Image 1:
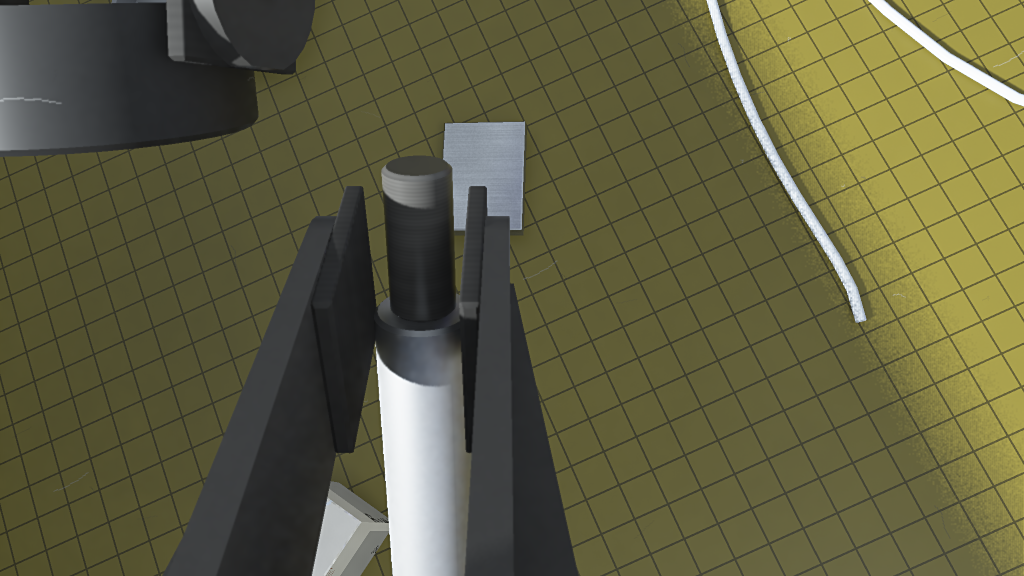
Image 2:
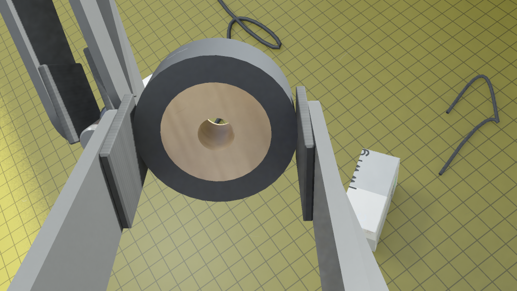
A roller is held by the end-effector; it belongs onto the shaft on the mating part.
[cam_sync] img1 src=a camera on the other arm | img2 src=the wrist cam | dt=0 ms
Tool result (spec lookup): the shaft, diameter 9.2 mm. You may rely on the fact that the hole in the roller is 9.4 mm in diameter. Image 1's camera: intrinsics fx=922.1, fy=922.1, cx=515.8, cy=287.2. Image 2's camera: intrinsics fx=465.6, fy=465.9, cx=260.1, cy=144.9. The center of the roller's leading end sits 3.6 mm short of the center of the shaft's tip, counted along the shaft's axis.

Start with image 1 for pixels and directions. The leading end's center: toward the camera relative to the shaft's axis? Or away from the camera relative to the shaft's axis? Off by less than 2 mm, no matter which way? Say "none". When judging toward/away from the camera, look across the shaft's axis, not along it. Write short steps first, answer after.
Image 1: leading end at [93, 131], shaft at [416, 165]
Image 2: leading end at [220, 109], shaft at [93, 142]
Let g be the gap along the axis, d the offset away from image 1's camera, and s the offset to the right in image 1
s ≈ -39.7 mm
In image 1 it looks 5.7 mm out along the axis: 0.95 g + 0.32 d + 0.06 s = 5.7
In image 2 it looks 15.4 mm across the axis (down is positive): 1.0 d - 0.03 s = 15.4
Solving: g = 3.7 mm, d = 14.2 mm
Answer: away
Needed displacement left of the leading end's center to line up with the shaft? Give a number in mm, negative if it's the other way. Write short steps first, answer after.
Leading end at [93, 131], shaft at [416, 165]
Gap along the axis ≈ 3.6 mm
Pushed straight on, it lands at [98, 158]
Its miss has a component of 314.7 px left
Scale that way ≈ 7.93 px/mm
Offset = 314.7 / 7.93 = 39.7 mm
Answer: -39.7
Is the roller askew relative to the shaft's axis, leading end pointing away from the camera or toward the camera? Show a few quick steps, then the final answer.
Leading end at [93, 131]
10 mm back along its center line: [80, 52]
If it were straight, that would be at [77, 54]
The difference has a component of 3.2 px away from the camera
At about 1.97 px/mm, that's 3.2 / 1.97 = 1.6 mm
Its rear end leans asin(1.6 / 10) = 9° that way, so its leading end points toward the camera
Answer: toward
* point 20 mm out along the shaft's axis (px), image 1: [409, 5]
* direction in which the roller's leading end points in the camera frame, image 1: [0.02, 0.95, 0.30]
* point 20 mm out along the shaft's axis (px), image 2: [62, 167]
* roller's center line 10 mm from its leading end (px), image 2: [217, 124]
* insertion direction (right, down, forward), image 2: [0.07, -0.35, 0.94]
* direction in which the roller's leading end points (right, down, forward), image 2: [-0.01, -0.48, 0.88]
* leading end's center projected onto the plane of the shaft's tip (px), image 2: [222, 106]
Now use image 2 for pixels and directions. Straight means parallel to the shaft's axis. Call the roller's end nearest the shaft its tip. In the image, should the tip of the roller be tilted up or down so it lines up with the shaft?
down
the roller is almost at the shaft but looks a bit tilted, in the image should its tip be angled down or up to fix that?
its tip should be angled down.
